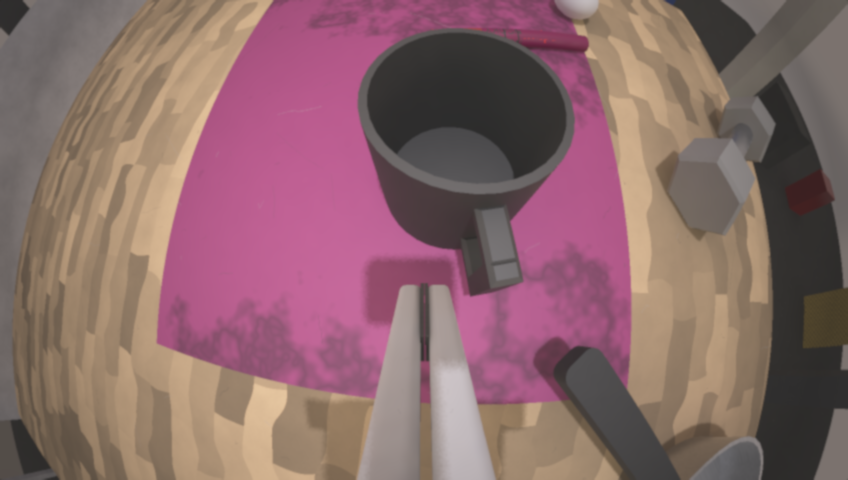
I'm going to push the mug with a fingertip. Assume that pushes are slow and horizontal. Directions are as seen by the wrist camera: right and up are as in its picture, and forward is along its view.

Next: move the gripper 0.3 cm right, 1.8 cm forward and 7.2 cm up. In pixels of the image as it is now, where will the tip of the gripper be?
(431, 116)

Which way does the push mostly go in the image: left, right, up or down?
up

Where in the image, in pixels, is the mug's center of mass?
(460, 164)

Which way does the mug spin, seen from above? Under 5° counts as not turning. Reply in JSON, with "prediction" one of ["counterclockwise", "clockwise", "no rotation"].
{"prediction": "clockwise"}

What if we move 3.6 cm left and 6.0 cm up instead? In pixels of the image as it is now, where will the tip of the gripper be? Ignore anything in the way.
(328, 132)

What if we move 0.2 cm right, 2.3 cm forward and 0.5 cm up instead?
(428, 274)

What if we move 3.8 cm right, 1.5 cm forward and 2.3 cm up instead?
(516, 230)

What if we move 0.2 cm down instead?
(425, 301)
